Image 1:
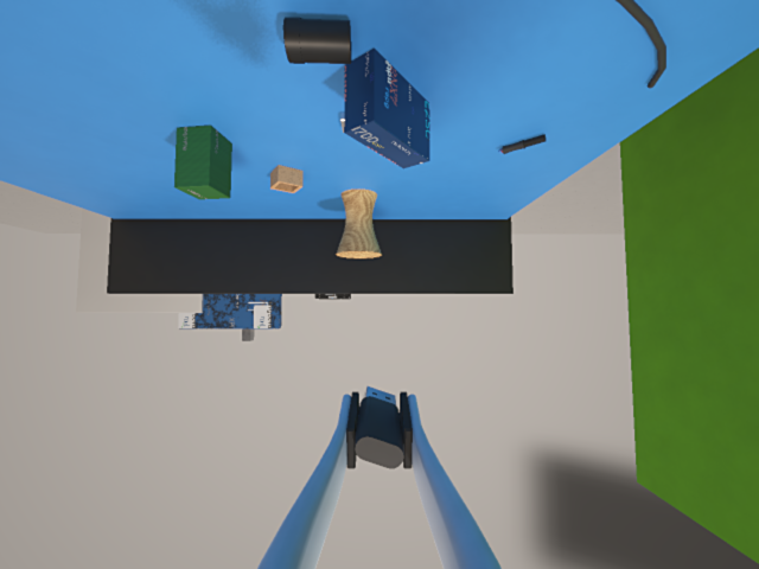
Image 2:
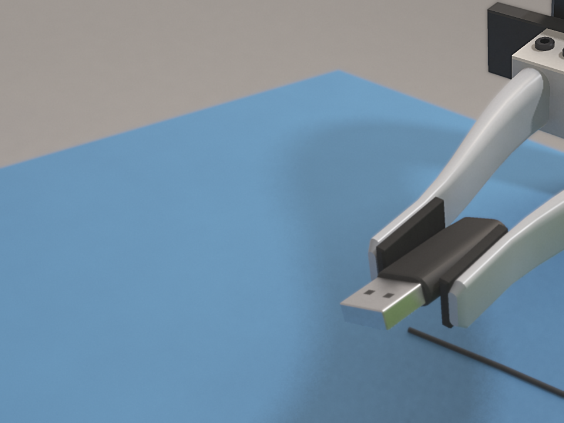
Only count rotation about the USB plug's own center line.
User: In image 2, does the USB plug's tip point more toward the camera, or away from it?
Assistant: toward

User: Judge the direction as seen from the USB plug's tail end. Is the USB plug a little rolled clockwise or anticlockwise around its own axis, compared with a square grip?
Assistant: clockwise

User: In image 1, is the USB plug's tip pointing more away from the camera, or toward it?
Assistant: away

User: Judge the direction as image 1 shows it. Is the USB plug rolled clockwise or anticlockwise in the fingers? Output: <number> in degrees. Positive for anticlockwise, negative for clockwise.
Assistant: -19
